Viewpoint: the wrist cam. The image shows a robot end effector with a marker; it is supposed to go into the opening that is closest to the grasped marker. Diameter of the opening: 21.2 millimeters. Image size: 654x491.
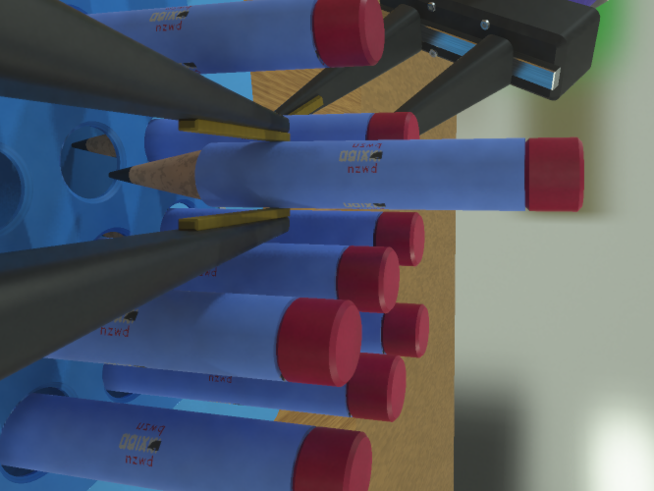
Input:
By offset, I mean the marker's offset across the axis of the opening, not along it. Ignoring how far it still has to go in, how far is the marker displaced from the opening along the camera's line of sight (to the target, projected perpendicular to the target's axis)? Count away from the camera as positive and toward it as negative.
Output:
-2 mm
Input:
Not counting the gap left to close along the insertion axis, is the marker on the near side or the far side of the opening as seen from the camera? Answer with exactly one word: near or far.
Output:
near
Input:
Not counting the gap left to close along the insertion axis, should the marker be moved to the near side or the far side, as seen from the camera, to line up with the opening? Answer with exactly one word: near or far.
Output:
far
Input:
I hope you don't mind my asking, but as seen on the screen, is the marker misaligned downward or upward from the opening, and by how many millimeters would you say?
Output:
Downward, 4 mm
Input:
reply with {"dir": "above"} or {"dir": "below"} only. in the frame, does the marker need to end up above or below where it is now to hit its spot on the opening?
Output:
{"dir": "above"}
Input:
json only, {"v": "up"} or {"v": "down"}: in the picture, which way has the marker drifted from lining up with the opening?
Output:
{"v": "down"}
